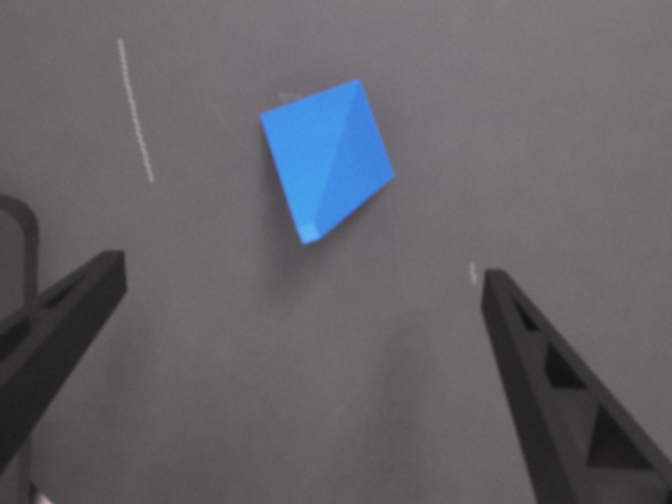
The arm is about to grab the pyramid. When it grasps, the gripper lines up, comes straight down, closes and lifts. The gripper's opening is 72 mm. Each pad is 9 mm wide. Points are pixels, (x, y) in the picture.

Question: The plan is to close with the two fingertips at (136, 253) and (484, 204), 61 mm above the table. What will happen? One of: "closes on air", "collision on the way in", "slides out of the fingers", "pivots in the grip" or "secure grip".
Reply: secure grip
